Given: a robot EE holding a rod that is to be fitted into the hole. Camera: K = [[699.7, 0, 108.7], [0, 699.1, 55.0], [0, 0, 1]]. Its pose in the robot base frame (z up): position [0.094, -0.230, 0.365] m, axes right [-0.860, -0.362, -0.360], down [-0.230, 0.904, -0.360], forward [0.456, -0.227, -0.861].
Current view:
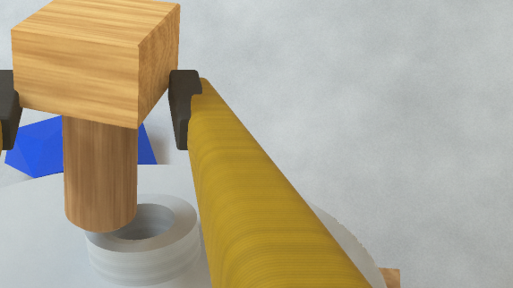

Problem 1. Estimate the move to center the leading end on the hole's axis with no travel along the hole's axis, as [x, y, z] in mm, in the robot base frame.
[-5.5, -6.9, -6.3]

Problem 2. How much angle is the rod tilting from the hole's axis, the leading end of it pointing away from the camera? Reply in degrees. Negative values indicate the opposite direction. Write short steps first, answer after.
If it were straight, the rod would be seen about 61° from end-on
It's seen about 54° from end-on
Its back end leans 61 - 54 = 7° towards the camera, so its leading end points away from the camera
So: 7

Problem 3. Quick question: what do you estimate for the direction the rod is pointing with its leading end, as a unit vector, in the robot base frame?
[-0.03, 0.74, -0.67]

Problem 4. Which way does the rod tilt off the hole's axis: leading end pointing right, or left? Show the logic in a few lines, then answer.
Leading end at (100, 215)
50 mm back along its center line: (99, 32)
If it were straight, that would be at (69, 26)
The difference has a component of 29.2 px right
At about 4.33 px/mm, that's 29.2 / 4.33 = 6.7 mm
Its back end leans asin(6.7 / 50) = 8° that way, so its leading end points left
So: left

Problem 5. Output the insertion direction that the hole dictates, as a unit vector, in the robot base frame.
[-0.22, 0.75, -0.63]

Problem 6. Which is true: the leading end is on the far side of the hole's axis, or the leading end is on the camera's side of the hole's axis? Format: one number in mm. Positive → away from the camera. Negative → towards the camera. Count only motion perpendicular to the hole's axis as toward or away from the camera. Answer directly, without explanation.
-4.5

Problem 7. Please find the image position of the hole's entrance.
(140, 220)

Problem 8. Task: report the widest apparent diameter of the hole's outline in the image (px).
70

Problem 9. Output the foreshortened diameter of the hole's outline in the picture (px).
35

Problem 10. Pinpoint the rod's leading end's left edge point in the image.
(72, 216)

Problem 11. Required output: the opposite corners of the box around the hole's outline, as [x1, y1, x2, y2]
[105, 203, 174, 239]

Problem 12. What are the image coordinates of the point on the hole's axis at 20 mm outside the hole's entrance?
(130, 151)

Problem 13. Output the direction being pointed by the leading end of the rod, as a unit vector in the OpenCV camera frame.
[0.00, 0.92, 0.39]

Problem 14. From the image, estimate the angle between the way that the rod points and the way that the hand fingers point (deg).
90

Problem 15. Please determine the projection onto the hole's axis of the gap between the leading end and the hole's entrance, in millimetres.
5.8

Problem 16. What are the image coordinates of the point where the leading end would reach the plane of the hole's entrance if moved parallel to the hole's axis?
(104, 235)

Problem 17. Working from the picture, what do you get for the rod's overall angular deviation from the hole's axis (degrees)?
11
